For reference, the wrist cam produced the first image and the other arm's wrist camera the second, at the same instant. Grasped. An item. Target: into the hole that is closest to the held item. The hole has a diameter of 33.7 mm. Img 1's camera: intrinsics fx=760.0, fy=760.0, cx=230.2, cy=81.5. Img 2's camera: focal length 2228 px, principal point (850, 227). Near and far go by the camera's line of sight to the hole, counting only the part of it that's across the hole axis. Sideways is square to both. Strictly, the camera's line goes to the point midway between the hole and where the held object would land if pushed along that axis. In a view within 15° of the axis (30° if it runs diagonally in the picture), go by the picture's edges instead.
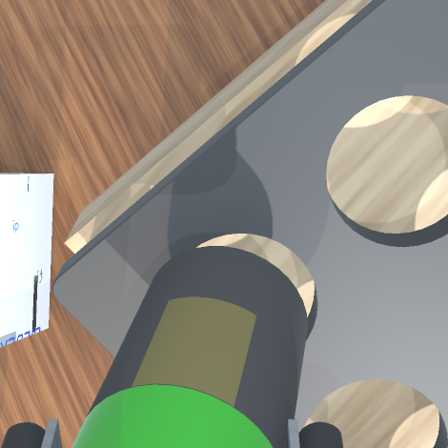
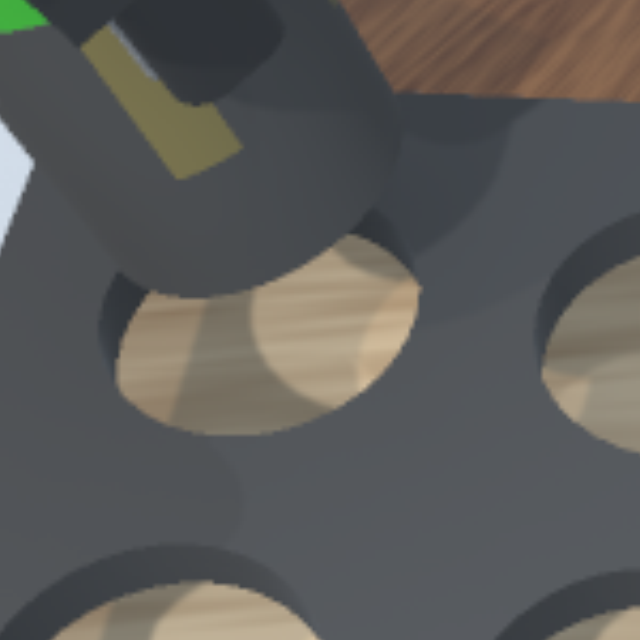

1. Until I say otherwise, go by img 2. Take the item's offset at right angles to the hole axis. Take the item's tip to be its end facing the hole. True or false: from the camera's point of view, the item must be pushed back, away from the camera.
False
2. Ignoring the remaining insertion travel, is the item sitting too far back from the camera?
Yes.
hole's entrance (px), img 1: (241, 305)
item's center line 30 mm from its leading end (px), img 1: (190, 430)
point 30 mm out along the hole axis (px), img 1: (242, 385)
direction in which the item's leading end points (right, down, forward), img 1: [0.19, -0.35, 0.92]
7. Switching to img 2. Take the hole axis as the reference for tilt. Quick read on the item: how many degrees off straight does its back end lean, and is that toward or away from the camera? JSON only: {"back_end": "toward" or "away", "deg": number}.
{"back_end": "away", "deg": 6}
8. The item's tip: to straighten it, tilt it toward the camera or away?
Away, by 6°.
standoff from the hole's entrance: 14.4 mm
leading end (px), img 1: (226, 315)
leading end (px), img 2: (254, 173)
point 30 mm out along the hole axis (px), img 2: (192, 114)
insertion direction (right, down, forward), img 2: [0.01, 0.63, 0.77]
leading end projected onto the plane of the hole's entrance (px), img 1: (227, 282)
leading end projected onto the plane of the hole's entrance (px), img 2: (283, 260)
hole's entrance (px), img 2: (260, 304)
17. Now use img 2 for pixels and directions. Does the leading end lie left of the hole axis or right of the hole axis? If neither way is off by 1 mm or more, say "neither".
right
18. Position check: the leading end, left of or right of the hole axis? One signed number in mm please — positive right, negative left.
3.8
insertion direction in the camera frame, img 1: [0.01, -0.20, 0.98]
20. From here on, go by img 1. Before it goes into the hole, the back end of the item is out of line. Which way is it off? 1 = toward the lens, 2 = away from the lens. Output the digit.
2
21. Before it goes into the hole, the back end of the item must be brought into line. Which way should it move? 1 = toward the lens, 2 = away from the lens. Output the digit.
1
